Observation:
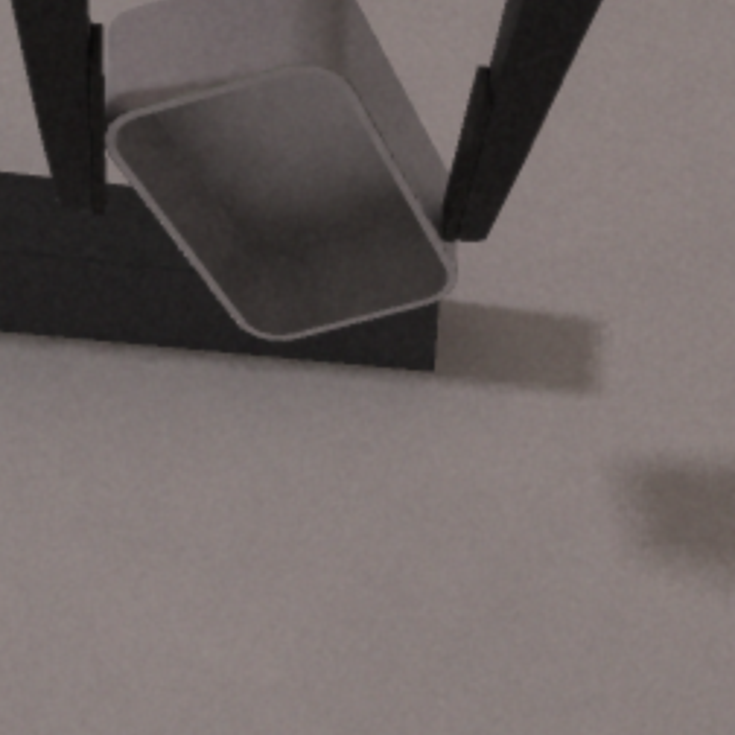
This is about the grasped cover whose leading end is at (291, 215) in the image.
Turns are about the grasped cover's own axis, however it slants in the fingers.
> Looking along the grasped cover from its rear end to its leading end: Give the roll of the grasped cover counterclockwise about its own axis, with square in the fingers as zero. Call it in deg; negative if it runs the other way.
-29
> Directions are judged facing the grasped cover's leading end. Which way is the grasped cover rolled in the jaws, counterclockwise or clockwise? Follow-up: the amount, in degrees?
counterclockwise, 29°
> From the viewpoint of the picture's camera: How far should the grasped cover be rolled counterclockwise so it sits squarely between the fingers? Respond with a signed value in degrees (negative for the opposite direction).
-29
